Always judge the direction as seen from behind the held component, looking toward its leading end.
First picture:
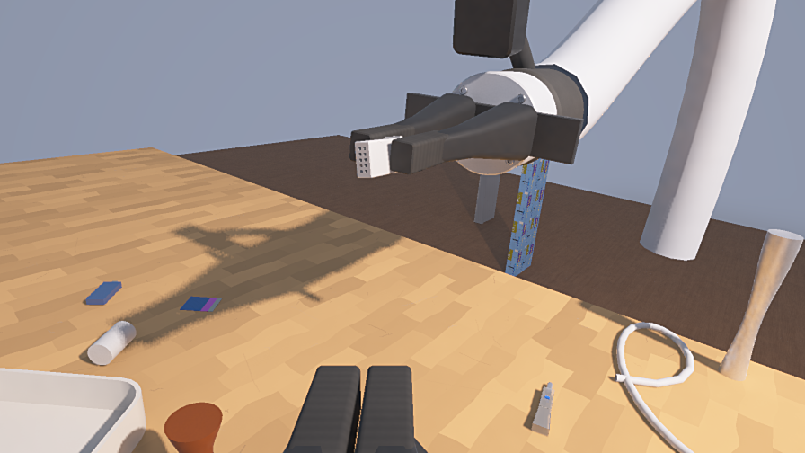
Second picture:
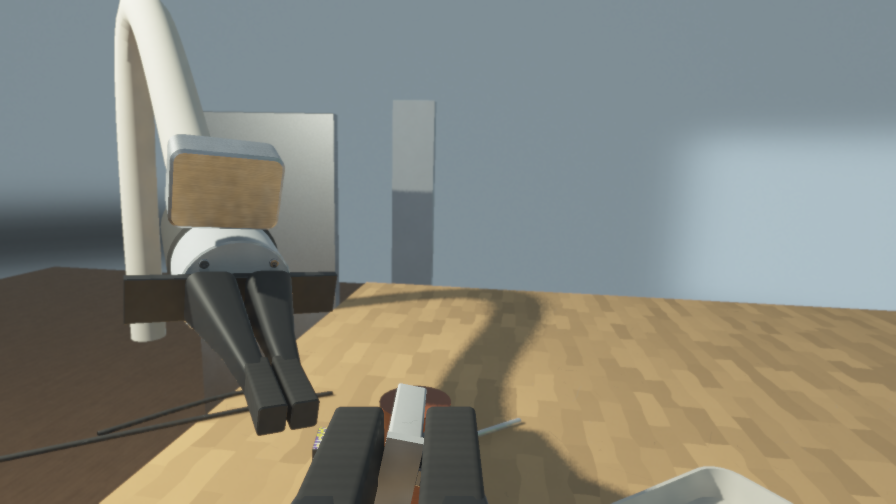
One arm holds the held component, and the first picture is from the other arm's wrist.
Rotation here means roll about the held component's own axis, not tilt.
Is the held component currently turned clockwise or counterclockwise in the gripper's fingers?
Clockwise
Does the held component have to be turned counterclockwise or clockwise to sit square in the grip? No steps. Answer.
Counterclockwise
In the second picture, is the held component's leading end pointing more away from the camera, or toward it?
Away
